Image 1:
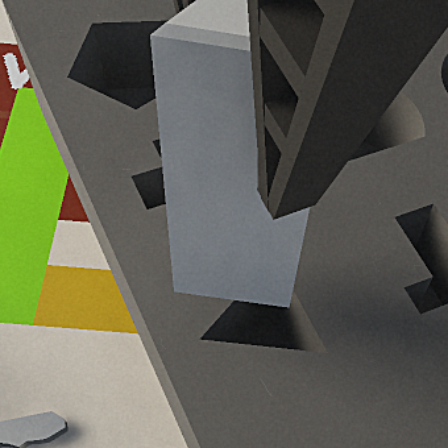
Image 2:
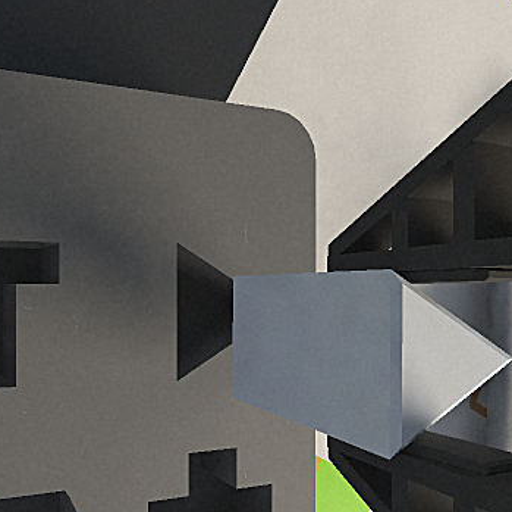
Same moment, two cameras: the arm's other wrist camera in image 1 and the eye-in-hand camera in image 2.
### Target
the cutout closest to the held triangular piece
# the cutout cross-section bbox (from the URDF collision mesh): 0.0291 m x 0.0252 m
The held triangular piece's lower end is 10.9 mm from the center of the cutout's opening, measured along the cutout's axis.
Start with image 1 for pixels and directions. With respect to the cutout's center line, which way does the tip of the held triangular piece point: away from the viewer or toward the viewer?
toward
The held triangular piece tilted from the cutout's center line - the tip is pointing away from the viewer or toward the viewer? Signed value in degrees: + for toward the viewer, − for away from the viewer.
2
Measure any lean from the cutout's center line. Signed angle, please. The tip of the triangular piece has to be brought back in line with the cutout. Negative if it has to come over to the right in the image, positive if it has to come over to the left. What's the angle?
-3°
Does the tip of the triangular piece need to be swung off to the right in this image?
Yes.
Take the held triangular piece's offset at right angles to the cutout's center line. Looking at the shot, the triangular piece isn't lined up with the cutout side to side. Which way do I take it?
Right
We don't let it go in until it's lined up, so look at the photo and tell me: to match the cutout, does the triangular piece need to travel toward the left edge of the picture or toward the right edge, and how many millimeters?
Toward the right edge, 7.3 mm
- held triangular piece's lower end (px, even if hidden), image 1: (235, 276)
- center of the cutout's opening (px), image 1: (267, 314)
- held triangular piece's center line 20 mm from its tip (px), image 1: (240, 201)
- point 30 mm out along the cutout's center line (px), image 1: (274, 216)
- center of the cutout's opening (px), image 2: (213, 311)
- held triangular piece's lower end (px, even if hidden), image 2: (261, 335)
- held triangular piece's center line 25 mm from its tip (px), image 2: (328, 345)
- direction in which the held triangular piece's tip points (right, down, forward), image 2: [-0.37, -0.01, 0.93]
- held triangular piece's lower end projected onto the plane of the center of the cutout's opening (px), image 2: (237, 332)
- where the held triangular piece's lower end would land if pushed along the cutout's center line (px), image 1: (236, 307)
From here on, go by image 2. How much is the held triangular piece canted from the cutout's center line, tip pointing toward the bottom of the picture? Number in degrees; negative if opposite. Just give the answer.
-1
